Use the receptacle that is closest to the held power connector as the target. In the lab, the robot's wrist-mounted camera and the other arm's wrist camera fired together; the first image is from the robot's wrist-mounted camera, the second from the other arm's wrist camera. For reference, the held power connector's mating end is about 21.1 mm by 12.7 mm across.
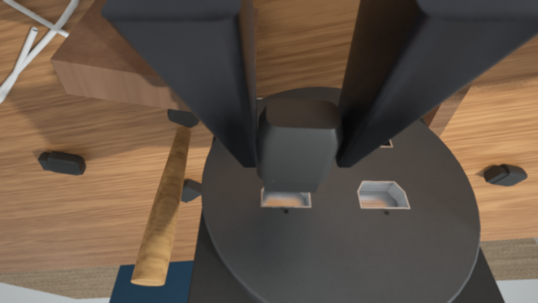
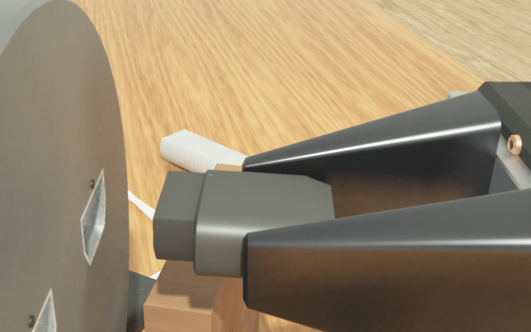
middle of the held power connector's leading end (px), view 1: (289, 179)
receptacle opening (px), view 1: (285, 193)
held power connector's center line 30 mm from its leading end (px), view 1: (299, 131)
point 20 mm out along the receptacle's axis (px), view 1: (289, 169)
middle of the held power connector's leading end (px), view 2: (160, 217)
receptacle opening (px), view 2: (95, 219)
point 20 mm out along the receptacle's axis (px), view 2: (183, 222)
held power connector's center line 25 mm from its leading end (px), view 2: (271, 224)
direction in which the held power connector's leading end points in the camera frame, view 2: [-1.00, -0.07, -0.01]
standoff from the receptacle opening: 15.0 mm
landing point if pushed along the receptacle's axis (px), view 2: (94, 215)
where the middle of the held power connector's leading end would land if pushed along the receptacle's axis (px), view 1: (286, 195)
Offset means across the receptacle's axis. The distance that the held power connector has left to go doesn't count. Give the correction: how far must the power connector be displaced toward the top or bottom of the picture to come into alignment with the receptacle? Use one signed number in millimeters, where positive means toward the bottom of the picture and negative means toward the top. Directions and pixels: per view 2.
+1.0 mm
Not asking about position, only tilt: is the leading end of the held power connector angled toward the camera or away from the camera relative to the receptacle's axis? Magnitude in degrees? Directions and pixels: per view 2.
away, 1 deg
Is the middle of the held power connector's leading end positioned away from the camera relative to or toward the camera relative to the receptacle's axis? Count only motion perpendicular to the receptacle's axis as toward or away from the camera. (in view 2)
toward
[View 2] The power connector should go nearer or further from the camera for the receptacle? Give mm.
Further, 1.0 mm.
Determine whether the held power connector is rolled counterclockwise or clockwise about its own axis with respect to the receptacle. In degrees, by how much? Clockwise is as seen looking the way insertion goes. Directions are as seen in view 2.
0 deg
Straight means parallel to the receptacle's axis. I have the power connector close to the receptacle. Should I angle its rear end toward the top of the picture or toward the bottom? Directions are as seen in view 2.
Top
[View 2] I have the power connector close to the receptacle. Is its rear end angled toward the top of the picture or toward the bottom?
Bottom
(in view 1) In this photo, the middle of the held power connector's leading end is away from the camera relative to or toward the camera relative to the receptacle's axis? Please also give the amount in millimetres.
toward, 1.3 mm
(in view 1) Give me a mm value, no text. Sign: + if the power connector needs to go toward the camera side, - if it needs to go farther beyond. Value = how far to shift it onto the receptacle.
-1.3
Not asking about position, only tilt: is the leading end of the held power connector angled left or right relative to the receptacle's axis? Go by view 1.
left
